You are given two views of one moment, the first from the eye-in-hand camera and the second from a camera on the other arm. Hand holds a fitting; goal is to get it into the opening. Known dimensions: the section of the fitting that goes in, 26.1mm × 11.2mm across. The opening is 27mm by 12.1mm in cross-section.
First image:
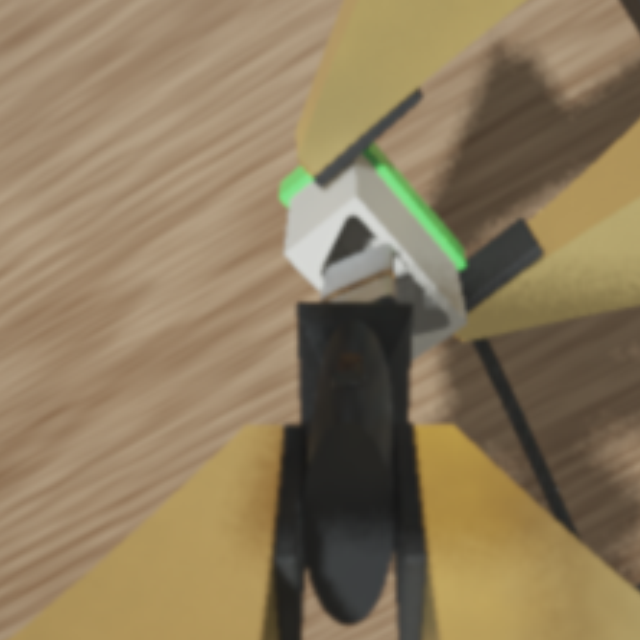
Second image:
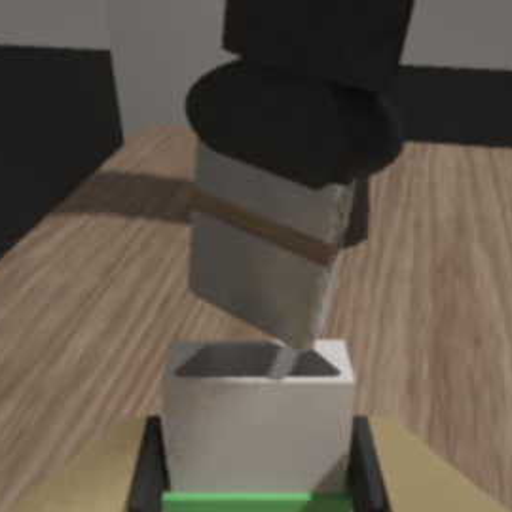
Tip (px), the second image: (264, 312)
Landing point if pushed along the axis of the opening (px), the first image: (358, 297)
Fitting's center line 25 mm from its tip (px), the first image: (355, 383)
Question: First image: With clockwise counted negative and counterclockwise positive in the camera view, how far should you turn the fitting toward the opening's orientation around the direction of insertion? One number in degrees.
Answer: +40°
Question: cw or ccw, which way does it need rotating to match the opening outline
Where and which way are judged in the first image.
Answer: ccw
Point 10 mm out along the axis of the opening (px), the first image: (380, 319)
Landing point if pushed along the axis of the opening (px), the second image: (264, 350)
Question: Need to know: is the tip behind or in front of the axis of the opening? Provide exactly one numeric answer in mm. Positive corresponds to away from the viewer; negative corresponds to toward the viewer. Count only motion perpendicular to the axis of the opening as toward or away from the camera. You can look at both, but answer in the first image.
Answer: +1
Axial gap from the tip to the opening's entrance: 7 mm
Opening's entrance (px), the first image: (378, 289)
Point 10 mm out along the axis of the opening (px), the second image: (257, 302)
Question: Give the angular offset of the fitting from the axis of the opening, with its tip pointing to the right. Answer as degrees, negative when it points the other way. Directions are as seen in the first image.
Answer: +1
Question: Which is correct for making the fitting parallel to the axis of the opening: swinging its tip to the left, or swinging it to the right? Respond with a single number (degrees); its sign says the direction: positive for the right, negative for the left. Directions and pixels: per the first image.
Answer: -1
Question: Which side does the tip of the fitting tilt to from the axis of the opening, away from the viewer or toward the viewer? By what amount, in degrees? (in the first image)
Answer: Away, 9°
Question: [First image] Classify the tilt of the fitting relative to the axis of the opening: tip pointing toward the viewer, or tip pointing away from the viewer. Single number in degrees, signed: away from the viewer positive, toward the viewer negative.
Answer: +9
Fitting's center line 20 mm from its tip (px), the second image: (283, 185)
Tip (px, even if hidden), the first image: (358, 317)
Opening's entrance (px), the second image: (257, 359)
